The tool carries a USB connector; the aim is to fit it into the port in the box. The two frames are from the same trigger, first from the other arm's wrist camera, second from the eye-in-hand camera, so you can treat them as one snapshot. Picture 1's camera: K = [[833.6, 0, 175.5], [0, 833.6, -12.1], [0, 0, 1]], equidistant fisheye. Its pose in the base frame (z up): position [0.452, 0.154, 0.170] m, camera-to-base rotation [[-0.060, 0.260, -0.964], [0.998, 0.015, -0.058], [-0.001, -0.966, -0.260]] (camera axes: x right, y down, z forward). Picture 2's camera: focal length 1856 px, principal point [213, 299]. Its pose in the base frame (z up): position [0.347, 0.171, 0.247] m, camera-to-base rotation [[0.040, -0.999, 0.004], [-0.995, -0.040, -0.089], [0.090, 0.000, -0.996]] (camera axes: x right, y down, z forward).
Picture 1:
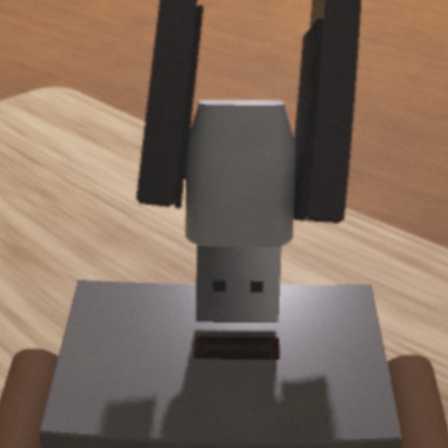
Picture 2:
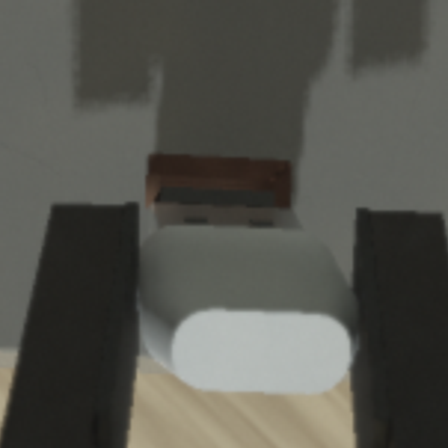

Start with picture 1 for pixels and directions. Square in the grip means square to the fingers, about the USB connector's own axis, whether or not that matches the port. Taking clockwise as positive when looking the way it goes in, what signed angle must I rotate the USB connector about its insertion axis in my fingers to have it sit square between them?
-2.7°

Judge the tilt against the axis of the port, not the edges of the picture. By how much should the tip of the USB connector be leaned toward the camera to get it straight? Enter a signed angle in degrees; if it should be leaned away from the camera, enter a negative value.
-21.1°

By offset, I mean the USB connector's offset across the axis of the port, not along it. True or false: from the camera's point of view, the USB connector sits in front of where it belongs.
False

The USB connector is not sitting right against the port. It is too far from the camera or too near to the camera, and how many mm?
Too far from the camera, by 4.2 mm.

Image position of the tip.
[236, 317]

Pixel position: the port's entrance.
[237, 348]

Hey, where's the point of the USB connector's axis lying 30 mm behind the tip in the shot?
[241, 115]

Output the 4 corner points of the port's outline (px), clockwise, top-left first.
[194, 336], [279, 337], [280, 359], [193, 358]

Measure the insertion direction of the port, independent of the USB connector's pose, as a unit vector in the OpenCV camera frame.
[0.01, 0.94, 0.33]

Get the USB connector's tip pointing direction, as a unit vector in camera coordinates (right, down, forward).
[-0.01, 1.00, -0.03]

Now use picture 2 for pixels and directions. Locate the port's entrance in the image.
[219, 184]

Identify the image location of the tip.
[221, 231]

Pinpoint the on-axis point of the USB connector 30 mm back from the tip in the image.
[258, 343]

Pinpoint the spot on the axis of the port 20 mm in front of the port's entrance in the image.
[247, 147]

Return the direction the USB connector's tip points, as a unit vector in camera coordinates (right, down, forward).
[-0.08, -0.29, 0.95]

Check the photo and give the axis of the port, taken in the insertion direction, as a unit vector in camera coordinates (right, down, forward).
[-0.10, 0.08, 0.99]

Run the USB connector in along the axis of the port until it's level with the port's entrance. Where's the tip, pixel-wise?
[218, 234]

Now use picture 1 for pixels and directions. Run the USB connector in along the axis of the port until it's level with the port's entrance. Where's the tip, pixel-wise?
[236, 328]
